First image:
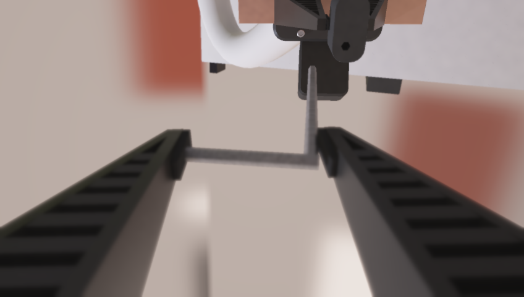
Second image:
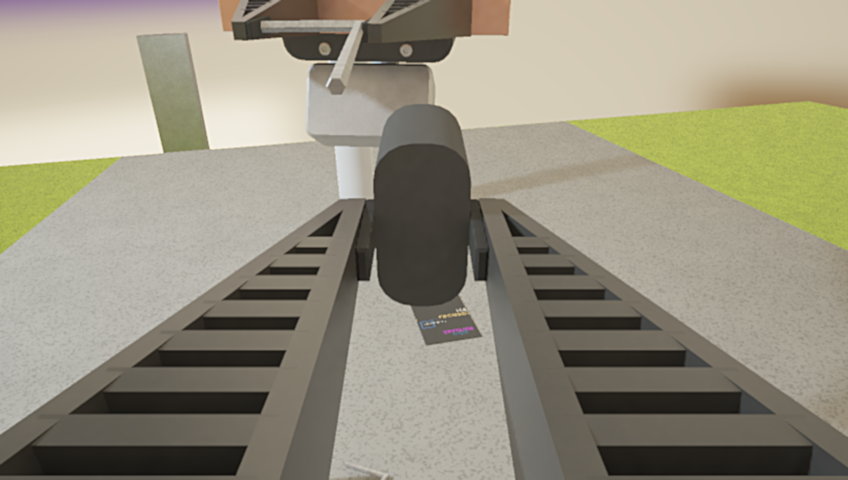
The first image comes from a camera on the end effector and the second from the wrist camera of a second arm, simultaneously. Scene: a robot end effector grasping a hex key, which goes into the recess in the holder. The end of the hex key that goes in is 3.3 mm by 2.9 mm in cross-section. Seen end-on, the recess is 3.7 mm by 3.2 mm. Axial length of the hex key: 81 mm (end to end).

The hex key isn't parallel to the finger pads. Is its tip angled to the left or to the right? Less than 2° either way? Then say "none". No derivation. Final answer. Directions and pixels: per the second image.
Right

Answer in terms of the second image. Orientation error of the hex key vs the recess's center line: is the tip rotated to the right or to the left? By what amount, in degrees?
Right, 2.8°

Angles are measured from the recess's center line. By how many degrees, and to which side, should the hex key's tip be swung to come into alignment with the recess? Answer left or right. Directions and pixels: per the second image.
2.8 degrees, left

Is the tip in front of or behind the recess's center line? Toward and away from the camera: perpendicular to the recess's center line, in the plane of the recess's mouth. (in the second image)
In front

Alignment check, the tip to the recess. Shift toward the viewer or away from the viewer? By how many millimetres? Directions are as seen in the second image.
Away, 4.9 mm

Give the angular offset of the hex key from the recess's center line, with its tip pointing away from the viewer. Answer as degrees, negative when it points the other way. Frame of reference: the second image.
-1.1

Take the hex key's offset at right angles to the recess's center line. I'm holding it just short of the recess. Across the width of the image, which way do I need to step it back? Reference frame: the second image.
To the right.

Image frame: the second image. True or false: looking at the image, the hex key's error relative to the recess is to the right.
False
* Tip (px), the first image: [312, 68]
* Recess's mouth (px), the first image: [345, 46]
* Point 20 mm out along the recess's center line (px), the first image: [353, 57]
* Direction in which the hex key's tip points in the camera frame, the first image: [0.14, -0.46, 0.88]
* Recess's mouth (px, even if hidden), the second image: [415, 142]
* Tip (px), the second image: [336, 86]
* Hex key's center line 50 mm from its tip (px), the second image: [353, 41]
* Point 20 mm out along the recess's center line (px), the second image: [416, 111]
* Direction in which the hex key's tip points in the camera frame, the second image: [0.05, 0.47, -0.88]
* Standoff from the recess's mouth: 1.4 mm
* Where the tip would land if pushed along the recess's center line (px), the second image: [334, 88]
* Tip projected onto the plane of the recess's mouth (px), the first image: [312, 68]

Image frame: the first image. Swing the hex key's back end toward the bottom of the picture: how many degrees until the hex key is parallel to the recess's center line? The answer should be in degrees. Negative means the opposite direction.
0.2

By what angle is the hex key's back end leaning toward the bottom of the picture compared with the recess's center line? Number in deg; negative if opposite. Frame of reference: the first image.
-0.2

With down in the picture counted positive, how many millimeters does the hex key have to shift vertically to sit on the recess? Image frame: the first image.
-9.2 mm

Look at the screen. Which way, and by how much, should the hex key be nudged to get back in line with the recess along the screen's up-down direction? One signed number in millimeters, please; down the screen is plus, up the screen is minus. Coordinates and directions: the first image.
-9.2 mm
